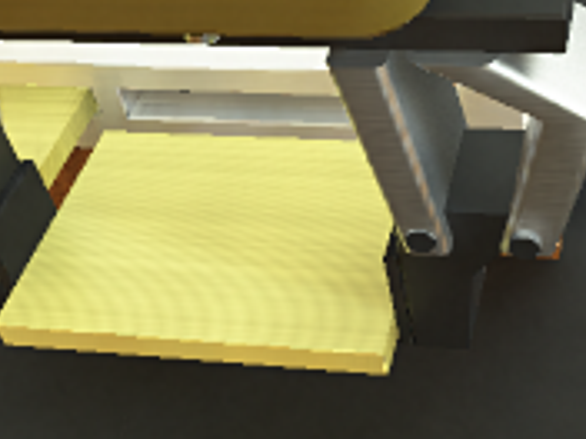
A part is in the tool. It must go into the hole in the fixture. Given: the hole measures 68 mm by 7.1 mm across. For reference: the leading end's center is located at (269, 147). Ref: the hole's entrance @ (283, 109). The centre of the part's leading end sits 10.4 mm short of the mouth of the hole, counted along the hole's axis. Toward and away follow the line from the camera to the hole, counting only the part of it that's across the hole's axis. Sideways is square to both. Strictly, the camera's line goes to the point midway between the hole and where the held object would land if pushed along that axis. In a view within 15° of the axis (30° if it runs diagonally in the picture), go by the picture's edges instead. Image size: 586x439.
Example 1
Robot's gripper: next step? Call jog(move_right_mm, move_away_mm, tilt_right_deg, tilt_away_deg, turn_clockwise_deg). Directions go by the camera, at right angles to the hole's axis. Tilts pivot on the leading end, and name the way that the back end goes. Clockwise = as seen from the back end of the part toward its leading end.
jog(-0.3, -0.5, 0, 0, 0)
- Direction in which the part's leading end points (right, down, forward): [0.17, -0.70, 0.69]
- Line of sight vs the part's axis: 46°
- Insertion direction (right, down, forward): [0.17, -0.70, 0.69]
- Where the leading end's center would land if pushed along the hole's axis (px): (284, 112)
